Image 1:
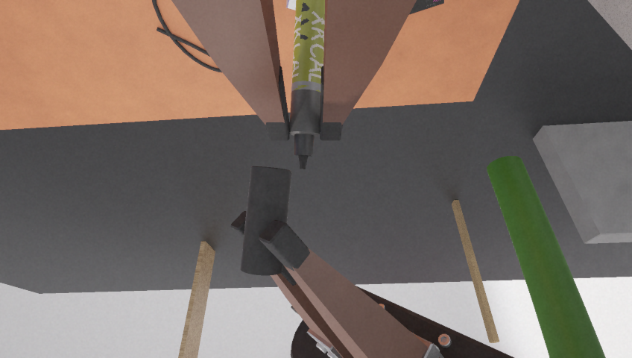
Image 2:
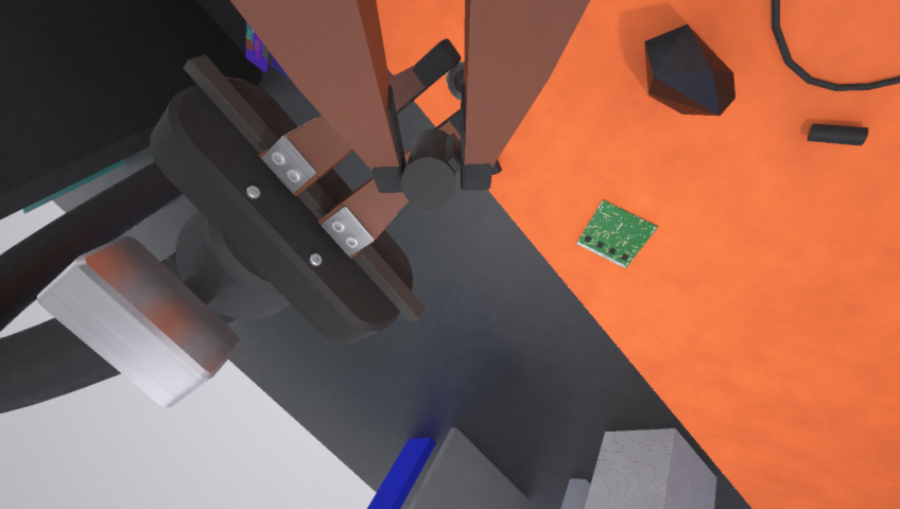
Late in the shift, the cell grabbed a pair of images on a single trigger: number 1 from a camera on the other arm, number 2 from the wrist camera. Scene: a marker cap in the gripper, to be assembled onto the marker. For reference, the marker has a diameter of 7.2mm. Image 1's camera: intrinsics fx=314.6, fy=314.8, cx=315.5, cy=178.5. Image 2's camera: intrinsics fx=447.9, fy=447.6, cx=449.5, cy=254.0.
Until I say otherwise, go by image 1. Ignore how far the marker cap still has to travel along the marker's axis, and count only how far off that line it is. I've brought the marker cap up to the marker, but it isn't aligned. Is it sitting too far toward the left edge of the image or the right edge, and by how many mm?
The left edge, 10.3 mm
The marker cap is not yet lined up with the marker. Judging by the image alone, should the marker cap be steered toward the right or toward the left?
Toward the right
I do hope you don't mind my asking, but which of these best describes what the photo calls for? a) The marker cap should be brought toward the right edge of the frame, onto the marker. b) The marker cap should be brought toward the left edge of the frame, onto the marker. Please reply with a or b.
a
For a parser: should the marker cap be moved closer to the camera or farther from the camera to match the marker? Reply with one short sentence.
It should be moved farther from the camera.
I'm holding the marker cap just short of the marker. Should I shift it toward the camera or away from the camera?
I should shift it away from the camera.
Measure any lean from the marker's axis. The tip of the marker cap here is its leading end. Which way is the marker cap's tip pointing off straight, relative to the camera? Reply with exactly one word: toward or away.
away
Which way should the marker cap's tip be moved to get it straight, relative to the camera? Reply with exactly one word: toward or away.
toward
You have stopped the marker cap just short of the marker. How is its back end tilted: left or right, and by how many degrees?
Left, 2.7°
